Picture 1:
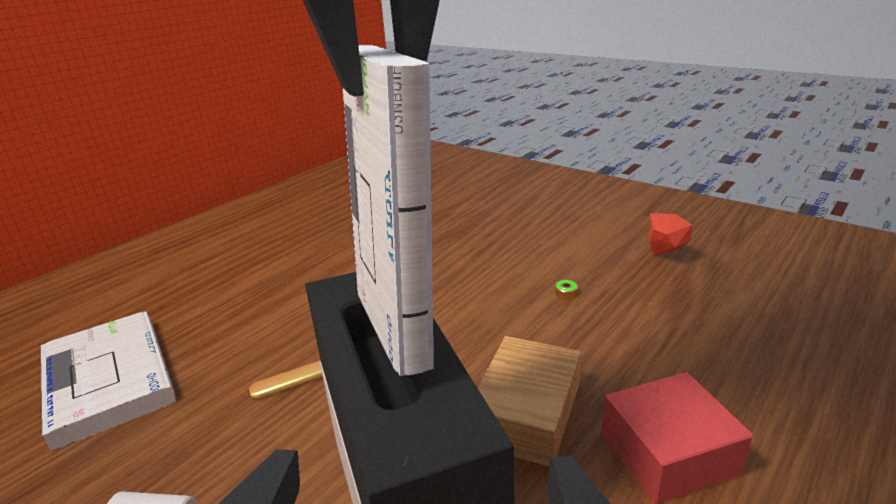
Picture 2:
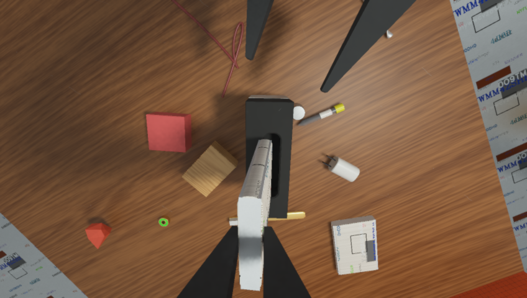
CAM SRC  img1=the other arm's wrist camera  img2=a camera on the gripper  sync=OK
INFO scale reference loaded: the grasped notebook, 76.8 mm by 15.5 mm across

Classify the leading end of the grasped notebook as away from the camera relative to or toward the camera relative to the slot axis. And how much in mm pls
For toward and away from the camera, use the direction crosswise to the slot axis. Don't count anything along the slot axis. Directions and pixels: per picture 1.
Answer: Away, 4.0 mm

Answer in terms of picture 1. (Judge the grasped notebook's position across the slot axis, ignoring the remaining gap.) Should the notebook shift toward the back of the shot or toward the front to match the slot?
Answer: Toward the front

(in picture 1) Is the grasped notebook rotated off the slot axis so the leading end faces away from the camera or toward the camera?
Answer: Toward

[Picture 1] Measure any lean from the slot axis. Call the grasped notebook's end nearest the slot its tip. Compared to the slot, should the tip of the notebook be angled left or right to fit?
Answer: Right.

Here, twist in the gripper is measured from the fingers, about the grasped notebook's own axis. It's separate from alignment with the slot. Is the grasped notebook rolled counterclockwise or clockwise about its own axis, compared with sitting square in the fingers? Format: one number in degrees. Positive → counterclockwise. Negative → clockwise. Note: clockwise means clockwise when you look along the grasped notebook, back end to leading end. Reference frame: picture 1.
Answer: 0.1

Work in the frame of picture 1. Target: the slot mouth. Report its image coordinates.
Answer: (377, 345)

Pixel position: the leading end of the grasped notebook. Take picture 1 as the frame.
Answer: (391, 325)

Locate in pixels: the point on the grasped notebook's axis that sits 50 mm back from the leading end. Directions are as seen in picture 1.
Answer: (386, 218)

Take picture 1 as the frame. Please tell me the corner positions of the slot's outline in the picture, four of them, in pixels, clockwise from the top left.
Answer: (339, 305), (375, 296), (425, 397), (379, 411)

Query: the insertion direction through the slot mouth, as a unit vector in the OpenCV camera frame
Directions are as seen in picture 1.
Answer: [0.06, 0.88, 0.48]

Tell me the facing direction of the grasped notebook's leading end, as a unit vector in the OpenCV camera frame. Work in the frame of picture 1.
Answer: [0.00, 0.91, 0.41]

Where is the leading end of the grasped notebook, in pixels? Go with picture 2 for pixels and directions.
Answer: (264, 171)

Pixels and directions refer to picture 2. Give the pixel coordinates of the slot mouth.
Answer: (271, 167)

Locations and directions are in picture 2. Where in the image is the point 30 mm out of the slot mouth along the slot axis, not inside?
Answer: (272, 177)

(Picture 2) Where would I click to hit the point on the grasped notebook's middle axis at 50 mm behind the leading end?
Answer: (260, 195)

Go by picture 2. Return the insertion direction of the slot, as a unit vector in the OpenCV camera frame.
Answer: [0.02, -0.30, 0.96]

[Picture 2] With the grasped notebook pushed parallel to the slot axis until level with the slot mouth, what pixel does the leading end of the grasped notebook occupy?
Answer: (264, 169)

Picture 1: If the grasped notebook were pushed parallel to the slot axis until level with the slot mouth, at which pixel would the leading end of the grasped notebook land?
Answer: (393, 338)

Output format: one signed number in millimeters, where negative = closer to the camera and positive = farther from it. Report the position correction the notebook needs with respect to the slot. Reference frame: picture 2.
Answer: -2.1

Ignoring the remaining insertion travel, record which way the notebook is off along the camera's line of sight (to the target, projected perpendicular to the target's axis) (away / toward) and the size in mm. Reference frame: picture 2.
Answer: Away, 2.1 mm
